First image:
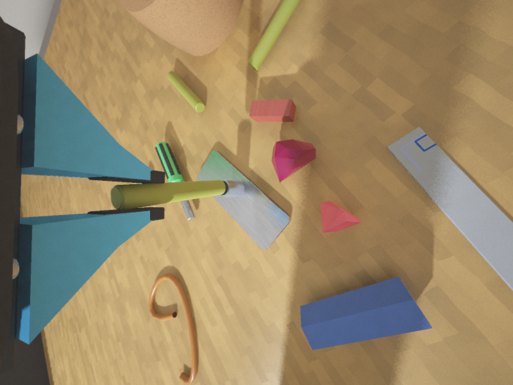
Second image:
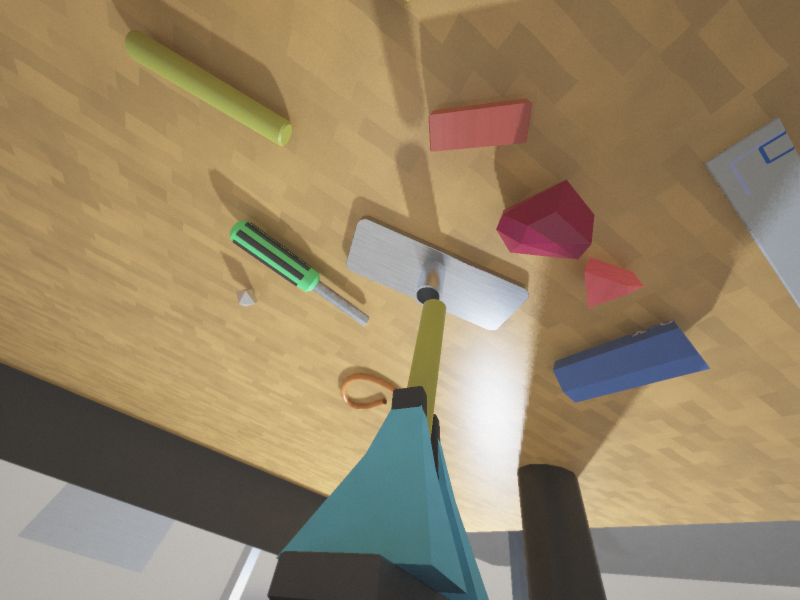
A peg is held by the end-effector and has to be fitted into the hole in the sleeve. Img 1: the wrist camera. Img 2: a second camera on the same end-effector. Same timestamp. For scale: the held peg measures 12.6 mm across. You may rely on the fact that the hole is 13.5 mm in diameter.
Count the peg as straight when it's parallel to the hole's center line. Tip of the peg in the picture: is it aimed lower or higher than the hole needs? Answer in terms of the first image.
higher
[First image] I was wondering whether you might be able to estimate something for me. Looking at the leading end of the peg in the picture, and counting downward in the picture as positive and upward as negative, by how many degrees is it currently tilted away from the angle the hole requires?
-6°
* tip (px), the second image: (434, 305)
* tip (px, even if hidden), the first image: (220, 187)
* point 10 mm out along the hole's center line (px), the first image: (214, 187)
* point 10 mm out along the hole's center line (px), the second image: (425, 308)
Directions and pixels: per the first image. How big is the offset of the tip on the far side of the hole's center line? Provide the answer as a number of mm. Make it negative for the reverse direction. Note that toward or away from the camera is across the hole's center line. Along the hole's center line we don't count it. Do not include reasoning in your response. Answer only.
-5.2
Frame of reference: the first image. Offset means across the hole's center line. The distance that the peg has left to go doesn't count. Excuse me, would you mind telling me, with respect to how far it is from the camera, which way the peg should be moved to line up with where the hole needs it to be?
Farther from the camera
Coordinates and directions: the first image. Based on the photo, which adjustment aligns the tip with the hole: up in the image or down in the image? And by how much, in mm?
0.4 mm down
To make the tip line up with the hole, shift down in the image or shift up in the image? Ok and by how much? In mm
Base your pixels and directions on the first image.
0.4 mm down
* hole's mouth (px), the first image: (222, 187)
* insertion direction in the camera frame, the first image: [0.47, 0.02, 0.88]
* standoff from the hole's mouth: 9.0 mm
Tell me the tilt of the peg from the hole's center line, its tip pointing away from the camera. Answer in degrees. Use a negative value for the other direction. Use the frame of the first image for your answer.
-2
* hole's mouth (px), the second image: (427, 296)
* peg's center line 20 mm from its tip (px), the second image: (430, 335)
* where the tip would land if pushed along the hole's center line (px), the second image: (436, 295)
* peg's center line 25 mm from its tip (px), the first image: (197, 189)
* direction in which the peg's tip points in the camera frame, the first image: [0.49, -0.08, 0.87]
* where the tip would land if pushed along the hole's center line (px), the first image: (226, 187)
